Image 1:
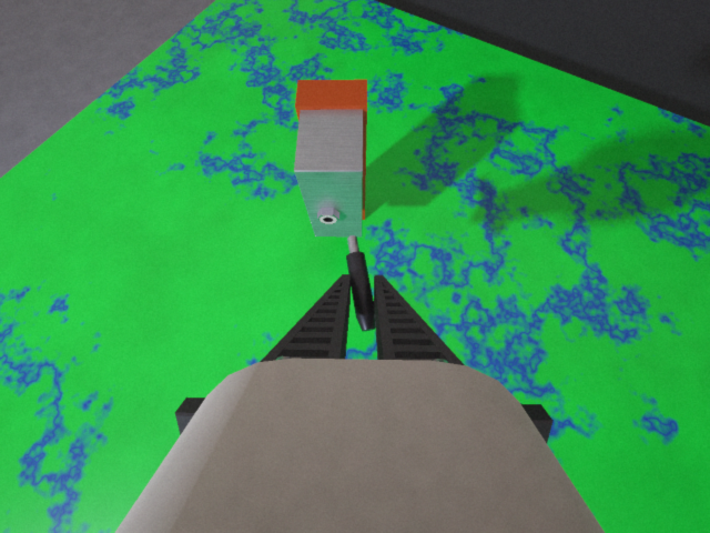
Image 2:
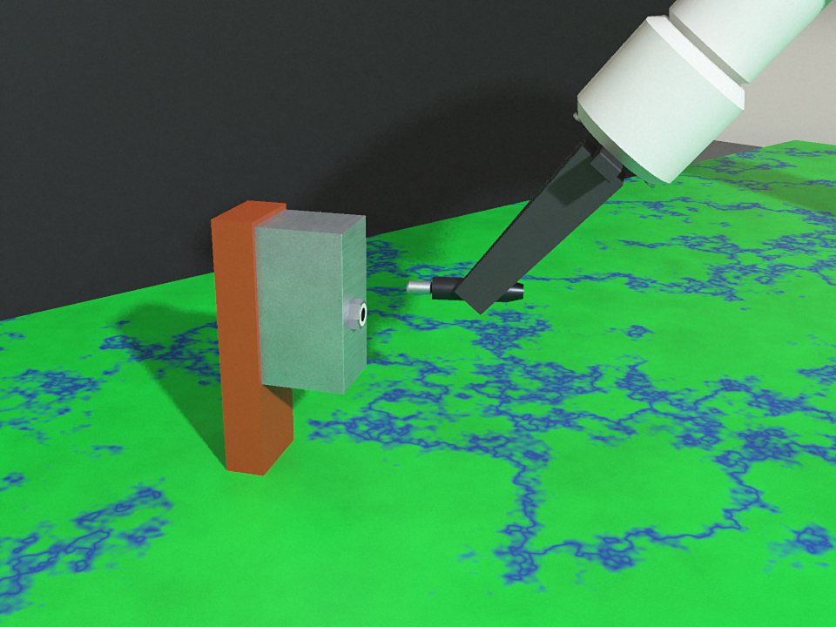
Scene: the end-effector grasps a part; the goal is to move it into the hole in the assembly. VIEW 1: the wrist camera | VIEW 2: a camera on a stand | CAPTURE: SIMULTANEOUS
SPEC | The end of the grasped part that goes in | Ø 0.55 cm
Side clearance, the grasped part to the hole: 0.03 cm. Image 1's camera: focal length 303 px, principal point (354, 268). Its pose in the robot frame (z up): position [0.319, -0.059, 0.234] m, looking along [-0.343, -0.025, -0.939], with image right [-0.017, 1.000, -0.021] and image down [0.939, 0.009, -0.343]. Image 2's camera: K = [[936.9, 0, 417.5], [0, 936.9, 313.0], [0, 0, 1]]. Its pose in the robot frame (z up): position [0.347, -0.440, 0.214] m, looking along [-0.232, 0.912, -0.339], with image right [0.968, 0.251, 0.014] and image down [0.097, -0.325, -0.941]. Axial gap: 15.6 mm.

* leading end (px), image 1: (352, 236)
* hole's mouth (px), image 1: (328, 219)
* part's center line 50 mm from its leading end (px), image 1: (368, 329)
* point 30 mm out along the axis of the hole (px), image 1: (325, 267)
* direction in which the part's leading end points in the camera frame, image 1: [-0.16, -0.93, 0.34]
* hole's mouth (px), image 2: (363, 314)
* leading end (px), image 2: (407, 287)
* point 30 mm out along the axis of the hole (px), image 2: (431, 321)
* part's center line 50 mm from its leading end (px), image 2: (522, 291)
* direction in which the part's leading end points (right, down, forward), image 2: [-1.00, -0.04, 0.06]
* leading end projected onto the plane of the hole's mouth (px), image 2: (372, 283)
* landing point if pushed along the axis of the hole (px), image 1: (352, 211)

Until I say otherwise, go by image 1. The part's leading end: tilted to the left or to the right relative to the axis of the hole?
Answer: left

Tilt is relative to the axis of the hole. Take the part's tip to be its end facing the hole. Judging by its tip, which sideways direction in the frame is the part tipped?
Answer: Left

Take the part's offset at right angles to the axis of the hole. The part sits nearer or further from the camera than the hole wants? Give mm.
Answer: Nearer, 11 mm.

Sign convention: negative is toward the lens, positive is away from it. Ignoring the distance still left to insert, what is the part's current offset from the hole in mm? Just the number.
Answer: -11

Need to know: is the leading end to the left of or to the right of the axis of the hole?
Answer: right

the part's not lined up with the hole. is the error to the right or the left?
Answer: to the right

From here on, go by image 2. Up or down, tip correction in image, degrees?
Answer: Up 3°

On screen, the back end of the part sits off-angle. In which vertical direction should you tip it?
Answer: Down
